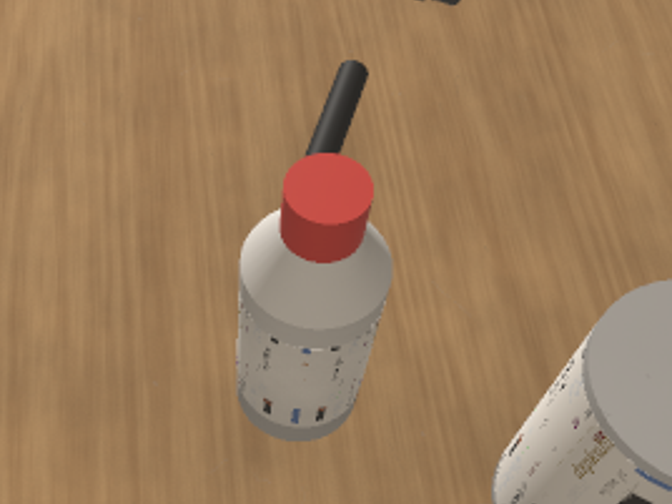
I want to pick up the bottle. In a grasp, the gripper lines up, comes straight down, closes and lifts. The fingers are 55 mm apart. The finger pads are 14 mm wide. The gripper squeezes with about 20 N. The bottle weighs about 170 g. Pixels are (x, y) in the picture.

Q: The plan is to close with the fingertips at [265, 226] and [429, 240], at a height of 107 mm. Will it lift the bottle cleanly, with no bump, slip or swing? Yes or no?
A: Yes
